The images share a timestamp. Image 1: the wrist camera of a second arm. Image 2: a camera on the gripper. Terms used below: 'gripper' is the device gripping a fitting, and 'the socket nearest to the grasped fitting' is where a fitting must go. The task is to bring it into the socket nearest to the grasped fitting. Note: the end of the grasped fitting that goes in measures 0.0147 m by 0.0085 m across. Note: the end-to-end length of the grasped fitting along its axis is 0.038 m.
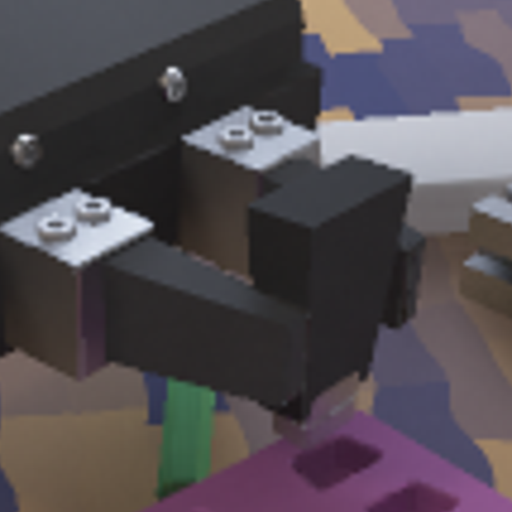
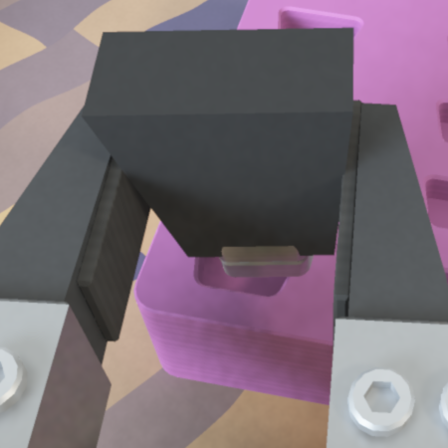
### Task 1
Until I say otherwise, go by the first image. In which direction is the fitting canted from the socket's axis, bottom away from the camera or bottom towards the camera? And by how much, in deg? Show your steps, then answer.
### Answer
If it were straight, the fitting would be seen about 57° from end-on
It's seen about 61° from end-on
Its rear end leans 61 - 57 = 4° away from the camera, so its bottom points towards the camera
Final answer: towards, 4 degrees
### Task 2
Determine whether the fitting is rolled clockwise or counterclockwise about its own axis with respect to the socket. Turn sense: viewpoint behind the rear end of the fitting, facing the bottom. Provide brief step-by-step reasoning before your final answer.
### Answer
Across its bottom, its midline runs from (290, 417) to (331, 434)
Matched to the socket, that would run from (293, 416) to (328, 436)
So it's rolled about 10° counterclockwise
Final answer: counterclockwise
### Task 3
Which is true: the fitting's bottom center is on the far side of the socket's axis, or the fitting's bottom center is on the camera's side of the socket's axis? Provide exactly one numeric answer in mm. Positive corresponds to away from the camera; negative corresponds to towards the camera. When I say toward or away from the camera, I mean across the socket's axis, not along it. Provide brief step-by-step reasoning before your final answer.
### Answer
The first image: bottom at (310, 425), socket at (334, 459)
The second image: bottom at (269, 251), socket at (244, 262)
Let g be the gap along the axis, d the offset away from the first image's camera, and s the offset to the right in the first image
s ≈ -4.4 mm
In the first image it looks 4.9 mm out along the axis: 0.82 g + 0.57 d + 0.01 s = 4.9
In the second image it looks 3.6 mm across the axis (right is positive): -0.95 d - 0.32 s = 3.6
Solving: g = 7.6 mm, d = -2.3 mm
Final answer: -2.3
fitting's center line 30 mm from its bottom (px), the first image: (327, 243)
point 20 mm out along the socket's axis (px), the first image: (345, 351)
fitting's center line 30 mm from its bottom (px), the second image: (235, 118)
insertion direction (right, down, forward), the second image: [-0.05, 0.61, 0.79]
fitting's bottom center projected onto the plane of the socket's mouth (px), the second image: (272, 278)
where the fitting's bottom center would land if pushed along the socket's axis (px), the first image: (307, 465)
